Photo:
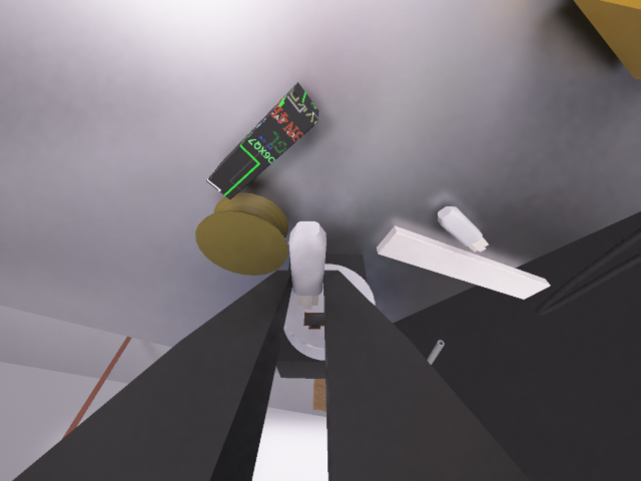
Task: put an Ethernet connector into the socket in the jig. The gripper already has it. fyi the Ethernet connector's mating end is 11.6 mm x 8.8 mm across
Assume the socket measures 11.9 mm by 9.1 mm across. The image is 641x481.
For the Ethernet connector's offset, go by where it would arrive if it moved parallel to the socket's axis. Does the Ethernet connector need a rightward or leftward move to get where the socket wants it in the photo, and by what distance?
Rightward, 3.7 mm
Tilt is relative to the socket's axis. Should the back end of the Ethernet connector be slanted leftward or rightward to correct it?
It should be slanted leftward.
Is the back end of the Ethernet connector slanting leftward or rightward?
It slants rightward.
